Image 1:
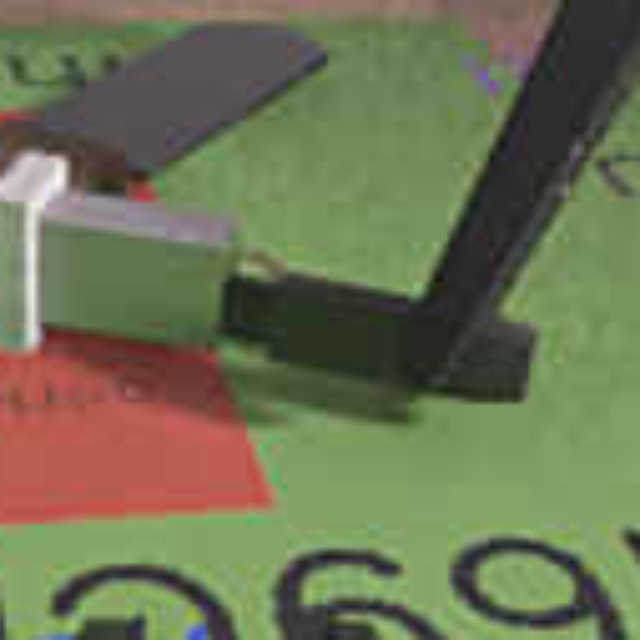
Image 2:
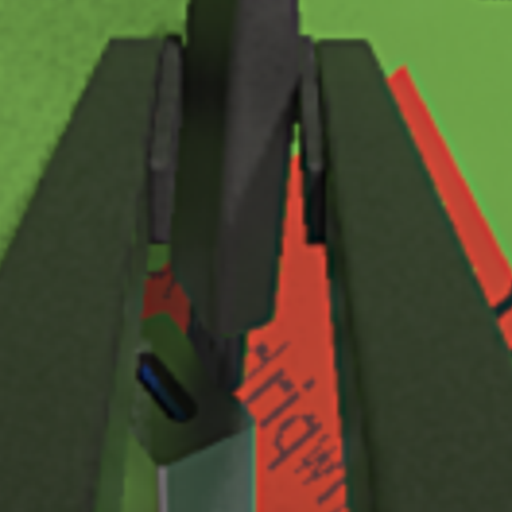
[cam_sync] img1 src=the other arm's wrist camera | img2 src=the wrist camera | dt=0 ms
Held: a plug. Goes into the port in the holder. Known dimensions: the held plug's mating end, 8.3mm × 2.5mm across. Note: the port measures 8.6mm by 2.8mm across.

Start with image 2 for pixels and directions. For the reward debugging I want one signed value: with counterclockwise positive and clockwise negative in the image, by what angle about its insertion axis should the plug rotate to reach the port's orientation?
8.1°

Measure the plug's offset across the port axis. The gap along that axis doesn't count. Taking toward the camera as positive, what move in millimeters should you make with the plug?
2.5 mm

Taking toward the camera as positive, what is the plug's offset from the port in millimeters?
-2.5 mm

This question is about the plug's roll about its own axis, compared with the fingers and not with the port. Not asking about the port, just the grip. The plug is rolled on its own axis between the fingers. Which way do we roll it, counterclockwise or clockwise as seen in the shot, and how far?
Clockwise, 24.2°

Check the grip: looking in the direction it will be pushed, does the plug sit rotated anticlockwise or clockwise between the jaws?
It sits rotated anticlockwise between the jaws.

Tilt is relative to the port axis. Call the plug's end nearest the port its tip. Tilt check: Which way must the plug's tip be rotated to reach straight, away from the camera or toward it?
The tip must be rotated 2.4° away from the camera.

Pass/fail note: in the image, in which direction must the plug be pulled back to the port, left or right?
Left

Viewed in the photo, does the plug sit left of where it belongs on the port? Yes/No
No

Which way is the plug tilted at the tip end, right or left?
Left
